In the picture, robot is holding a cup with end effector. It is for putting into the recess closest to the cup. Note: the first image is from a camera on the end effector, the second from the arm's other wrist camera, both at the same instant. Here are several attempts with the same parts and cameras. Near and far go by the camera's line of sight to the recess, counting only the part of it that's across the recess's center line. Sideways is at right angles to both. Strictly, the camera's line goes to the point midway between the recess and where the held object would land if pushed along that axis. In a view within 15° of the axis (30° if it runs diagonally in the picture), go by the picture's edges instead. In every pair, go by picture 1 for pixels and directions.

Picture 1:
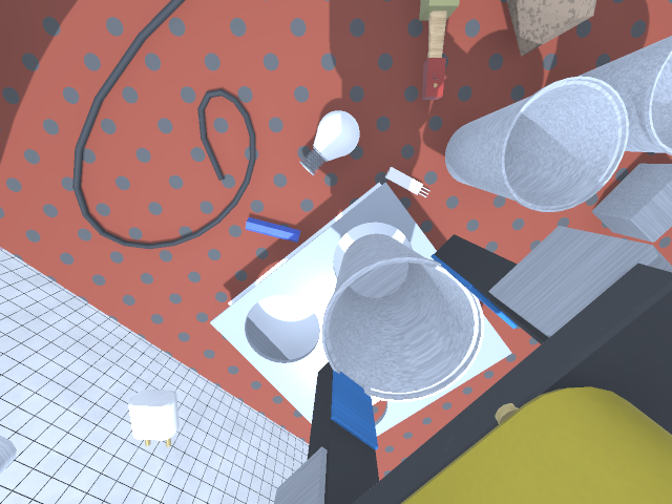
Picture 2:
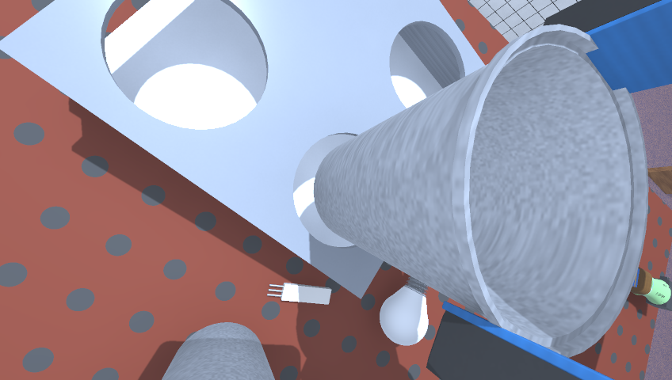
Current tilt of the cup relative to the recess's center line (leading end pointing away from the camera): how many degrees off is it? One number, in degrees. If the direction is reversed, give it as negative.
0
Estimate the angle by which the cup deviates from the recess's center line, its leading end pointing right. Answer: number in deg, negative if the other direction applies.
0
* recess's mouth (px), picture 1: [373, 262]
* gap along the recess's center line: 0.0104 m

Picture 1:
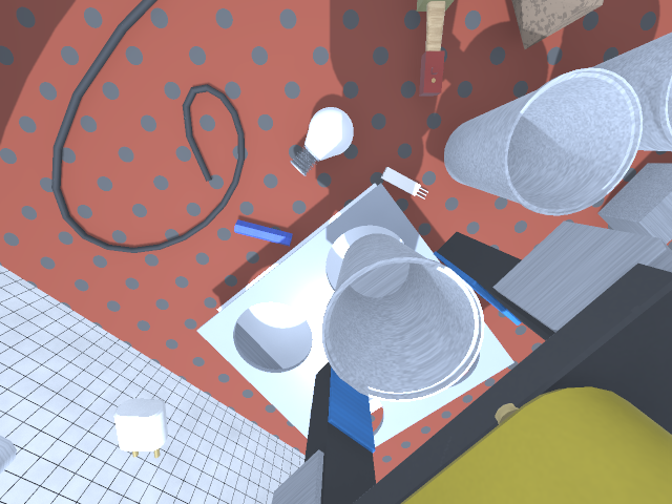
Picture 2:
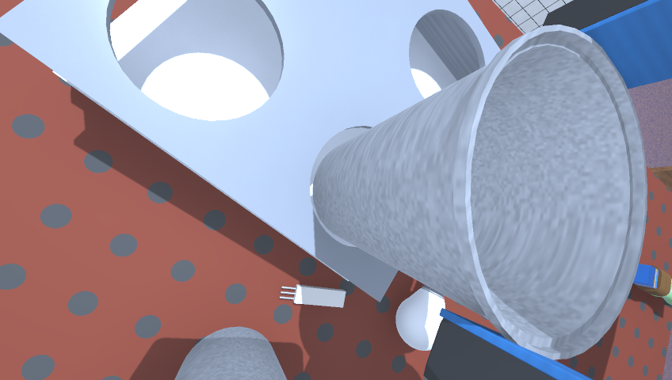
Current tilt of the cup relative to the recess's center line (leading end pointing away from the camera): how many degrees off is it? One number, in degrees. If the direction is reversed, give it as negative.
0
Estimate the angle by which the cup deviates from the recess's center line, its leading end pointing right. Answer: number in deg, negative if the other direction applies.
0
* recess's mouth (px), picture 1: [368, 267]
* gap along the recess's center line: 0.0003 m

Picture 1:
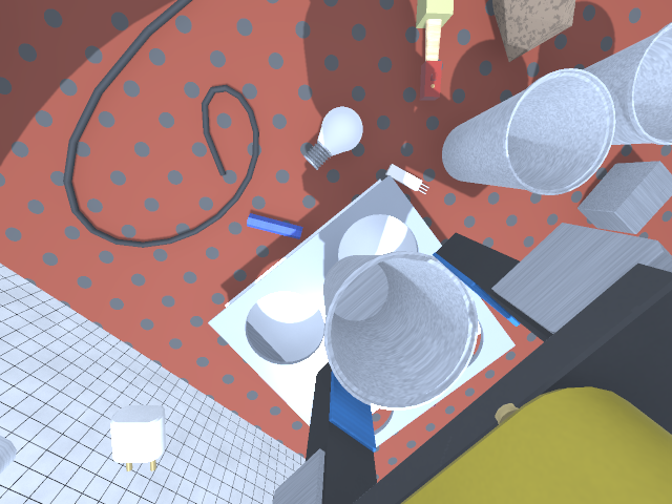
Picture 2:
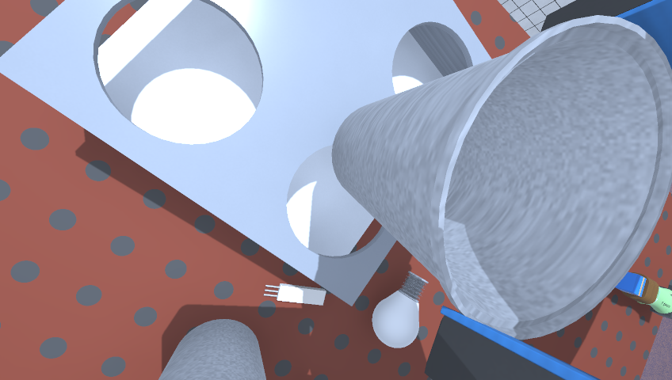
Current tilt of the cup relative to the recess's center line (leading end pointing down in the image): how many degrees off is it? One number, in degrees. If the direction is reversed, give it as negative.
7
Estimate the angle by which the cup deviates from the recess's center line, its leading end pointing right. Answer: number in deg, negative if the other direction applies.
-6
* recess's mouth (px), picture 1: [378, 255]
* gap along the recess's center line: 0.0114 m

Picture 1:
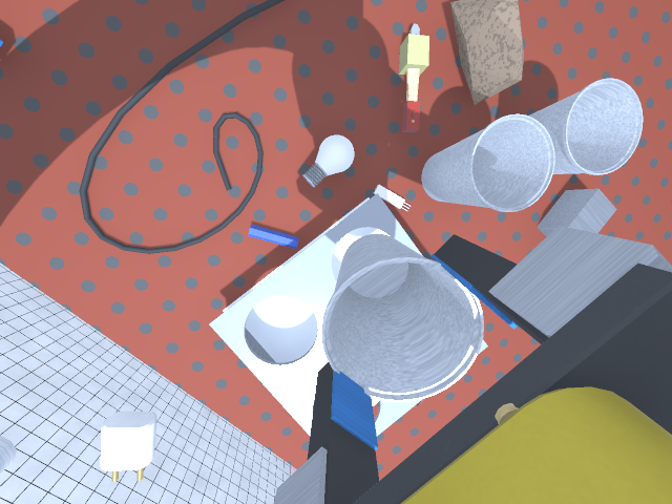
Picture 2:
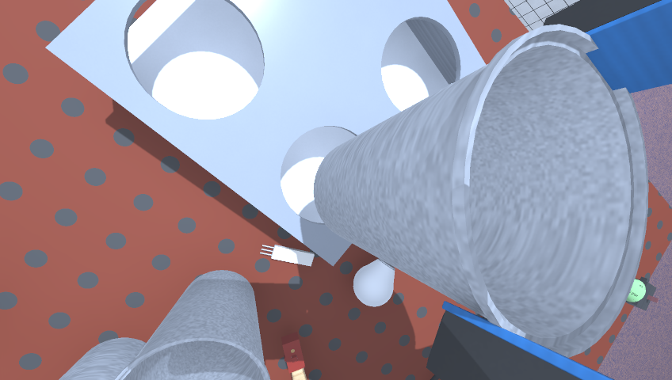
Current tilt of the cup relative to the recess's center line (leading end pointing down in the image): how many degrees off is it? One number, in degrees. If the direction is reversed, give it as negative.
-9
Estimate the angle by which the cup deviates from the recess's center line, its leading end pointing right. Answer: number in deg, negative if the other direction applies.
7
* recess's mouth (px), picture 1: [367, 262]
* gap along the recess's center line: 0.0337 m
